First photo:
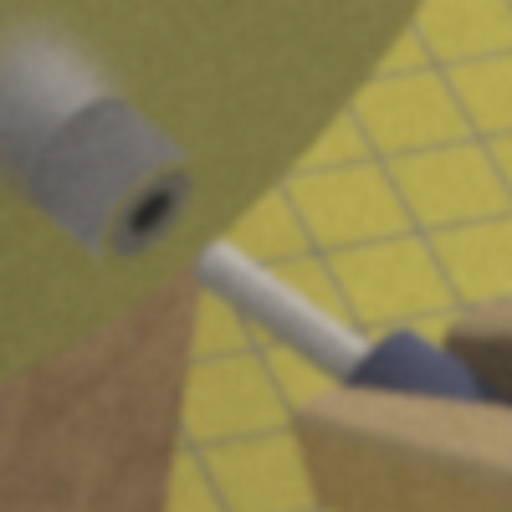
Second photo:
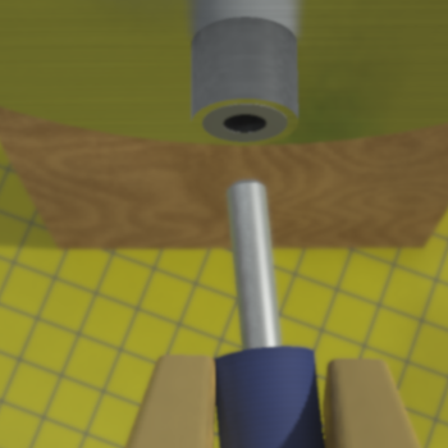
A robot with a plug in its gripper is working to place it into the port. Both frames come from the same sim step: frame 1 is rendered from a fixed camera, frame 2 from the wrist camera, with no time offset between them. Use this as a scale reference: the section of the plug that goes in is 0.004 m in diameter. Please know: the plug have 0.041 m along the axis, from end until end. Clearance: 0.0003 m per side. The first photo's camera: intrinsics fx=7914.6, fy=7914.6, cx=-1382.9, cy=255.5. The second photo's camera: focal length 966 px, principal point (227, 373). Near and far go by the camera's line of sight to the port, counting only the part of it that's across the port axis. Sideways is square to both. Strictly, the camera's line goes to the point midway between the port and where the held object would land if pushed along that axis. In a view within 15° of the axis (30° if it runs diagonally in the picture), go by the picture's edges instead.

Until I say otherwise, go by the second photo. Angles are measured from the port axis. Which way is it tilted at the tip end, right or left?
left
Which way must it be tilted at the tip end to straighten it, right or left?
right
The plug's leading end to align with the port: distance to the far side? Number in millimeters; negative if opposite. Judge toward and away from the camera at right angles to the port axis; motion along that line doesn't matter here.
0.0
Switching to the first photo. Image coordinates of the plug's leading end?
(206, 259)
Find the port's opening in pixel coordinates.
(150, 212)
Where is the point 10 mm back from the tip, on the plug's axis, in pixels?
(299, 326)
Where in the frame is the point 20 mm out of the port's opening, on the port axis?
(320, 354)
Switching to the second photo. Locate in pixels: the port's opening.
(244, 123)
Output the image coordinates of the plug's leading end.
(245, 184)
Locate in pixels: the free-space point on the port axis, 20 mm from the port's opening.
(246, 312)
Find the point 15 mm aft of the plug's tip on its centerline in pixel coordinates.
(259, 328)
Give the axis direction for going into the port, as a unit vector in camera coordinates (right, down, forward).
[0.00, -0.98, 0.19]
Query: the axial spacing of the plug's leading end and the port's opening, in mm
6.7
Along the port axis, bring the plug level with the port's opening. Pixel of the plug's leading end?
(244, 123)
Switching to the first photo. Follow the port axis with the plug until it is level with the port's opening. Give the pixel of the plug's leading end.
(150, 213)
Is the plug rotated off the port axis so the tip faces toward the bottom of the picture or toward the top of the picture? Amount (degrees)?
4° down
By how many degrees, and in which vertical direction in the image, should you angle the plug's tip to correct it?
4° up
